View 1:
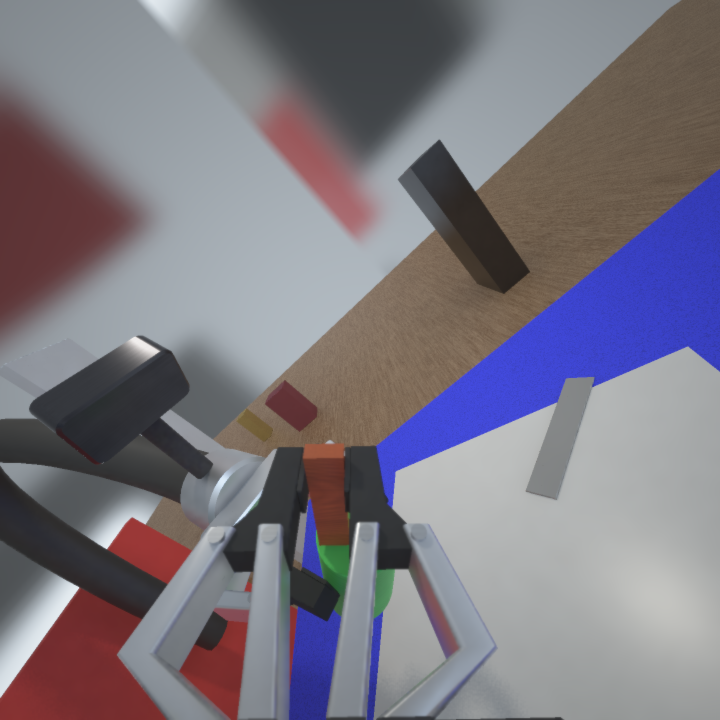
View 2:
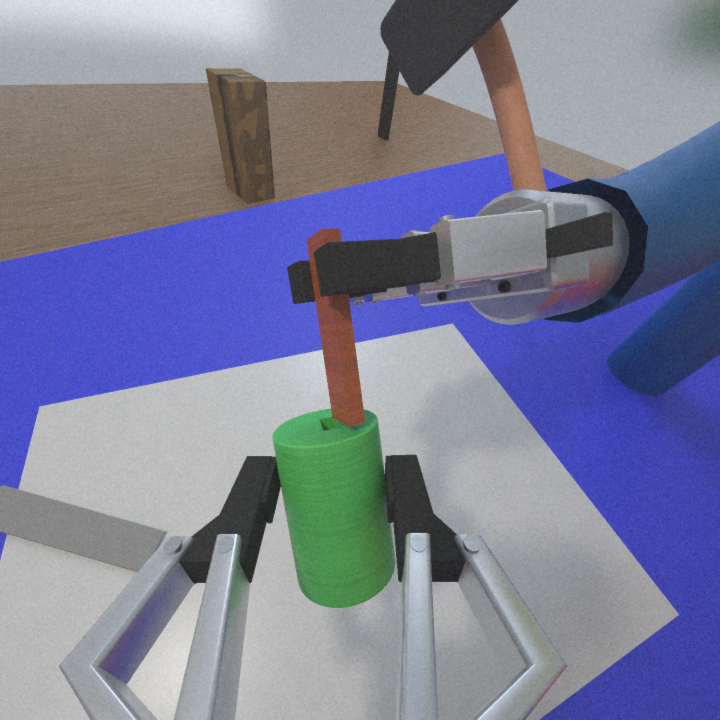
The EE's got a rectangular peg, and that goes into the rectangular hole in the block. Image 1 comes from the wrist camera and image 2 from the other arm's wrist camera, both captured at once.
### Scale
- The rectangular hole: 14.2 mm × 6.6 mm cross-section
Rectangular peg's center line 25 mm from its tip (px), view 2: (338, 350)

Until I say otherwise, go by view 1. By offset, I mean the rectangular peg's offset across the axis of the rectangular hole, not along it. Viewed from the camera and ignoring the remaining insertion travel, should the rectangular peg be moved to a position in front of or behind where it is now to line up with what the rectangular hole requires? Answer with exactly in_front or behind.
behind
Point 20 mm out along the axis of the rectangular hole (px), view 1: (355, 512)
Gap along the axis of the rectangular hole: 3 mm
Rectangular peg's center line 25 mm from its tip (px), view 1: (331, 509)
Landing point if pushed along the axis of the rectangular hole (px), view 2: (349, 427)
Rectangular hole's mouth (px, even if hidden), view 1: (356, 534)

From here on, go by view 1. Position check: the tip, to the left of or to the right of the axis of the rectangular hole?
Left

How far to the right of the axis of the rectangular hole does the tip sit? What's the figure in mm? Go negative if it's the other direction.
-10
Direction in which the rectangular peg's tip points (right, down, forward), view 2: [0.13, 0.98, 0.15]

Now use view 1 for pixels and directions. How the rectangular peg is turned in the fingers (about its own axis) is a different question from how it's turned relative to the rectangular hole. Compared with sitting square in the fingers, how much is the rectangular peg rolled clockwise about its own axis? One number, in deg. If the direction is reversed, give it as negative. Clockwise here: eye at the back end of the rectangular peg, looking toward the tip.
0
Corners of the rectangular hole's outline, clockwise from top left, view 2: (319, 419), (335, 415), (341, 427), (323, 430)
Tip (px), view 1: (334, 538)
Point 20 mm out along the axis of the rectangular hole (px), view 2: (322, 371)
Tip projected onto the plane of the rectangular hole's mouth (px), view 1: (335, 541)
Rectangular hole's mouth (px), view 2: (329, 422)

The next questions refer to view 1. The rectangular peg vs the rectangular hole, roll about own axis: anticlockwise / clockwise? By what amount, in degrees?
17° anticlockwise

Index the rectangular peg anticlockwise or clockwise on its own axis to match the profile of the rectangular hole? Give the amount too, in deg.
17° clockwise
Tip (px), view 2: (348, 419)
